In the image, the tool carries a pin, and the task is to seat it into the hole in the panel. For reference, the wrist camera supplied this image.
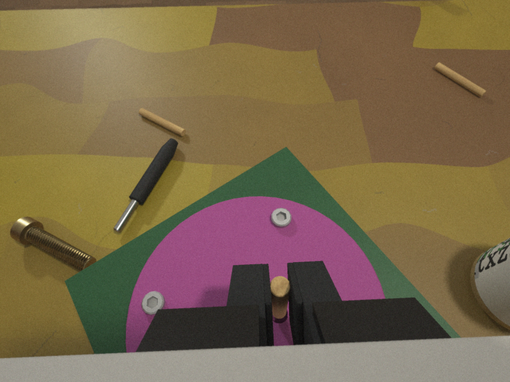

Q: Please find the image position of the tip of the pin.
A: x=279, y=311
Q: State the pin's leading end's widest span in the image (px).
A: 15 px
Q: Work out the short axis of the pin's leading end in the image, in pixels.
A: 15 px
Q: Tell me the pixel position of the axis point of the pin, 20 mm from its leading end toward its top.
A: x=279, y=297
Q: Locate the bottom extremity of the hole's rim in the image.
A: x=279, y=323
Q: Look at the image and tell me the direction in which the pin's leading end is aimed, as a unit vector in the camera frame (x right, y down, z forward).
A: [0.06, 0.47, 0.88]
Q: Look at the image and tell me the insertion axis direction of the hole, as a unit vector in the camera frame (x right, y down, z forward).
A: [0.04, 0.47, 0.88]
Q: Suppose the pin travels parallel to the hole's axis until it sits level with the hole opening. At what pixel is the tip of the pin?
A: x=278, y=311
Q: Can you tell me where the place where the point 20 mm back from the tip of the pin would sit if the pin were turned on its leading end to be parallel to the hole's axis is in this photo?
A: x=281, y=297
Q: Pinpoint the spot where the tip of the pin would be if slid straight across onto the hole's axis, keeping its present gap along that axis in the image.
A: x=279, y=313
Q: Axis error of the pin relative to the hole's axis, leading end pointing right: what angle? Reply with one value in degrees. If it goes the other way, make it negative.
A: 1
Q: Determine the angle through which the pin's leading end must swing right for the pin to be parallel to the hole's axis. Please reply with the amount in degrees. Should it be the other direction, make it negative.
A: -1
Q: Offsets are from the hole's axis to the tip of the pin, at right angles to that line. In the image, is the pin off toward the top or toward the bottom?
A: Top
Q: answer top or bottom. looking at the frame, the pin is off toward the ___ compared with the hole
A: top
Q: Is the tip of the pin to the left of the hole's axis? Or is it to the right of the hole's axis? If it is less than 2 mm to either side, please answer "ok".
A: ok
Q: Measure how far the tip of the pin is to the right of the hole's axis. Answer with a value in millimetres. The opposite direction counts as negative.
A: 0.0
